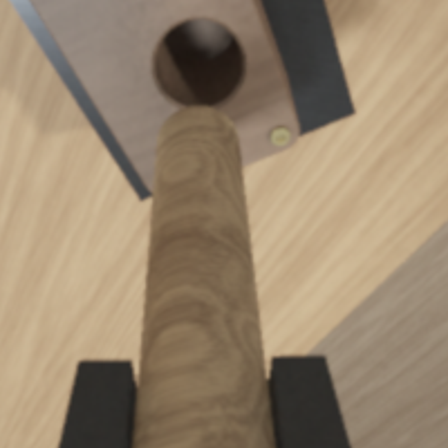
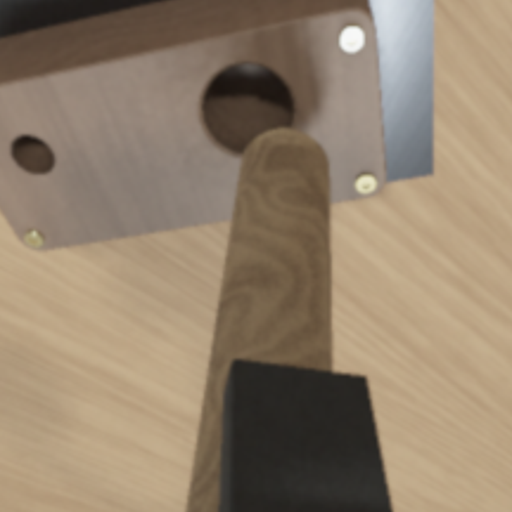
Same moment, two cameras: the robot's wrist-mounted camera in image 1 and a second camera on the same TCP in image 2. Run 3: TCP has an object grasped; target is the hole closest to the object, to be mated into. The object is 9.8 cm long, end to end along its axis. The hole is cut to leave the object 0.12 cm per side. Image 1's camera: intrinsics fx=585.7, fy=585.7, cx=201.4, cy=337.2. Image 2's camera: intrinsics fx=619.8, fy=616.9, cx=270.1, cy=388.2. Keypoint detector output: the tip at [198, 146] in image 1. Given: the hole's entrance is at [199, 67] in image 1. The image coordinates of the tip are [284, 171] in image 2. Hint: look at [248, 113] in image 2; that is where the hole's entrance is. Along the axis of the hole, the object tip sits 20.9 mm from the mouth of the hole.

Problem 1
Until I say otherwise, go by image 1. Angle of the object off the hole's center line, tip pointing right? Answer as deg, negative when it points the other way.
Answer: +0.1
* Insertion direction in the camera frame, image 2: [0.02, -0.77, 0.64]

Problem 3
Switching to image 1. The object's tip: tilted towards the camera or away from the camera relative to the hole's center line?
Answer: Away

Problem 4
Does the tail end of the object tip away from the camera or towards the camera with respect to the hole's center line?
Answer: Towards
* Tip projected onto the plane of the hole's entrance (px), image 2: [285, 124]
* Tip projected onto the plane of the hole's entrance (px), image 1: [197, 103]
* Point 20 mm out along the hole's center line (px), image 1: [200, 107]
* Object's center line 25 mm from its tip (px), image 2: [279, 241]
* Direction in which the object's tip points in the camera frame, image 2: [0.05, -0.77, 0.64]

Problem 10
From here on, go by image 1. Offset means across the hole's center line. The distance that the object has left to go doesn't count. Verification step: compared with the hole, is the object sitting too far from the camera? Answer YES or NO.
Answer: YES
